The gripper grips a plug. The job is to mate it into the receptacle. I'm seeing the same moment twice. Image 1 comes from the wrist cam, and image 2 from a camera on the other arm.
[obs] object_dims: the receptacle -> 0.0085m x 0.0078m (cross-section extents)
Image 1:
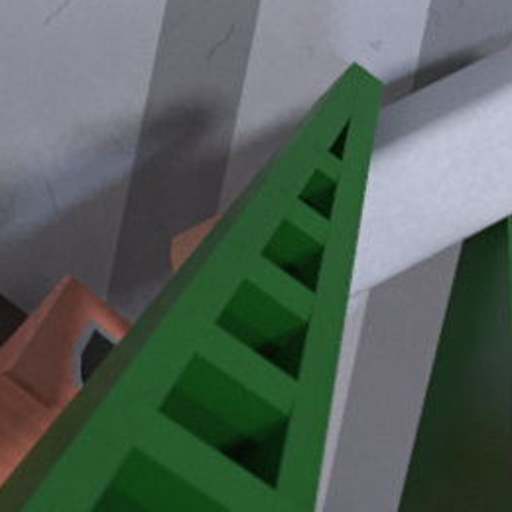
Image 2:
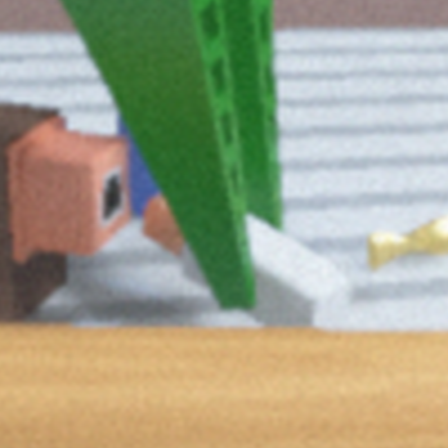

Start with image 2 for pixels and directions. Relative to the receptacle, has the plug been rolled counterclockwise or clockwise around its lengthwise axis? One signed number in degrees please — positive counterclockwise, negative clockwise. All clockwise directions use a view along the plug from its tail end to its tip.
5

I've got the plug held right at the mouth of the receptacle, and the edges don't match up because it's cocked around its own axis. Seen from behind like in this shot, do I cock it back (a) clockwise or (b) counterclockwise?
a

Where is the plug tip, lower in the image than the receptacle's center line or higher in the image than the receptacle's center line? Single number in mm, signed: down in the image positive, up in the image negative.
1.8

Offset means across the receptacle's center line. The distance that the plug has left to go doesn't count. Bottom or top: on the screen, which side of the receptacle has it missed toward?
bottom

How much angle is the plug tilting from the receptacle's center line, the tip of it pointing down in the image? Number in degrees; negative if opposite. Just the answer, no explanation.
-19

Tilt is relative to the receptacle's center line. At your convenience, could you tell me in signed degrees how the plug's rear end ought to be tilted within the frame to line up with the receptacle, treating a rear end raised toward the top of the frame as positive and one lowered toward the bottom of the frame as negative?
+19°

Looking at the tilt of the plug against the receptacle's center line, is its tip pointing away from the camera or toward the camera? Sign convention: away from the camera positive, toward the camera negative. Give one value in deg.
20

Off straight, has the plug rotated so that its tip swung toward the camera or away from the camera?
Away from the camera

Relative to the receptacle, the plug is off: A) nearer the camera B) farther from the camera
B

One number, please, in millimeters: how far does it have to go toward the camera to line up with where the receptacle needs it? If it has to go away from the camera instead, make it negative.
+1.1 mm
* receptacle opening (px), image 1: (119, 379)
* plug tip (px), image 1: (186, 291)
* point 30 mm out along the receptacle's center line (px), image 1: (341, 130)
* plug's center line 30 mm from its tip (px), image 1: (482, 140)
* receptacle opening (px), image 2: (111, 195)
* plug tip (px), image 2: (158, 211)
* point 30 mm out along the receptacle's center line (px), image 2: (266, 215)
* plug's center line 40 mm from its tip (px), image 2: (317, 306)
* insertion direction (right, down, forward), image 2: [-0.98, -0.13, 0.11]
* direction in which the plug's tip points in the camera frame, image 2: [-0.79, -0.46, 0.40]
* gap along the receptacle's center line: 8.9 mm
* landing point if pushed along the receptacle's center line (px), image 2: (112, 205)
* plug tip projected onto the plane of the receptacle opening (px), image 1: (121, 364)
